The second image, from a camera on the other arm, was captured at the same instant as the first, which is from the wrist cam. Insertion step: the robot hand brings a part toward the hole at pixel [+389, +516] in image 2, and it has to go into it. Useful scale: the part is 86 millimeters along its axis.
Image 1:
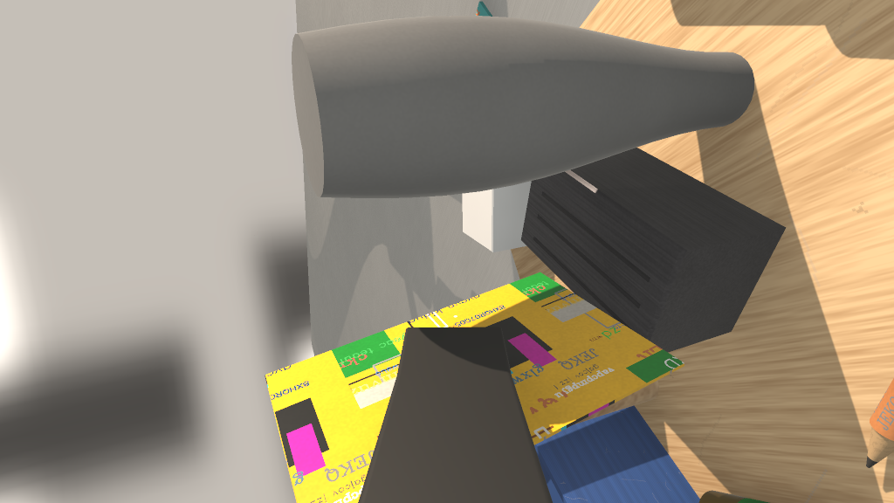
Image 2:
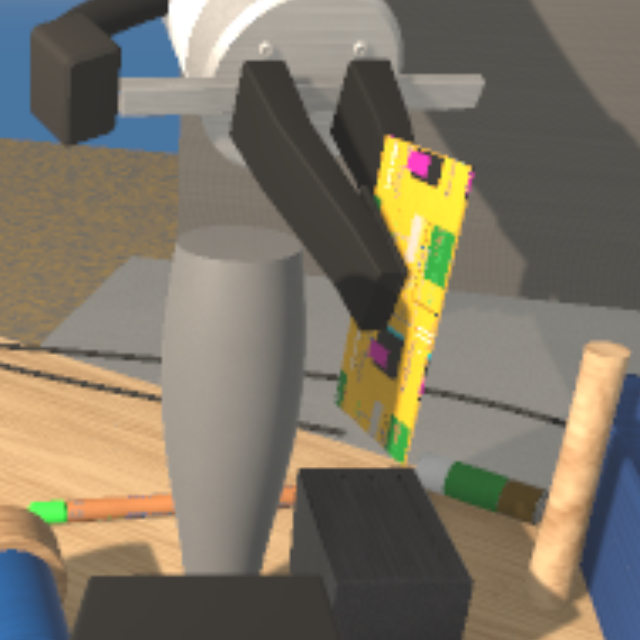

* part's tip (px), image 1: [600, 311]
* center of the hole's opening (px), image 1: [582, 255]
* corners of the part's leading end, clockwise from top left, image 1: [543, 273], [680, 359], [679, 362], [543, 276]
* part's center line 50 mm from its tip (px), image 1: [437, 381]
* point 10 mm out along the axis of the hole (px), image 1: [556, 260]
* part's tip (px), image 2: [367, 432]
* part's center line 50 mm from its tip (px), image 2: [400, 276]
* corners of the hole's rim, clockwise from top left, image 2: [368, 475], [373, 475], [413, 562], [407, 562]
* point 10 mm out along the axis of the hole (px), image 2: [393, 487]
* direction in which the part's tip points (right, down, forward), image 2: [-0.12, 0.87, 0.48]
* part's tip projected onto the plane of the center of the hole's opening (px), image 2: [362, 474]
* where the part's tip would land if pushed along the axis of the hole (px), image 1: [643, 299]
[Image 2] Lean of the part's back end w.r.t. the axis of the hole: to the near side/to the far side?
far side
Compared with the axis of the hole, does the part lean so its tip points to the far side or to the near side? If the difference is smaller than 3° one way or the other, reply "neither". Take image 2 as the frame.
near side
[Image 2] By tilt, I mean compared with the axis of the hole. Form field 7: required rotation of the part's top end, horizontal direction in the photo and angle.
Left, 4°
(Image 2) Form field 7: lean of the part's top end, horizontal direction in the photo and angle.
Right, 4°
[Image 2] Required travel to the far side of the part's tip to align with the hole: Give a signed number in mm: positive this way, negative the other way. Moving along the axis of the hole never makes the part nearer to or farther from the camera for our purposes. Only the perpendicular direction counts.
-25.9
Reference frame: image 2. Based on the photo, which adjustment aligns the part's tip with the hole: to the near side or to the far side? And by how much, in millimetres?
near side, 25.9 mm
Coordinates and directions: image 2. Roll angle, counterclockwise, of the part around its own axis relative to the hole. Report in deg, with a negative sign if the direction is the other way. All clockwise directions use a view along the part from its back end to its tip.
11
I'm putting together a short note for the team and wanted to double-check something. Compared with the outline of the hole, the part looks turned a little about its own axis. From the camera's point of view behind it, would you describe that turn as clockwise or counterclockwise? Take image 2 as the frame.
Counterclockwise
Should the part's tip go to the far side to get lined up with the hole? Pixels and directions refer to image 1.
yes
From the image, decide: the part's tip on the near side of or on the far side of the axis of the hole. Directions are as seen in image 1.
near side
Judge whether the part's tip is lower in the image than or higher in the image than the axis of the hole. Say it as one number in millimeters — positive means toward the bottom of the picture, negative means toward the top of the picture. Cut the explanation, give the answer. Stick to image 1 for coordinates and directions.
17.3
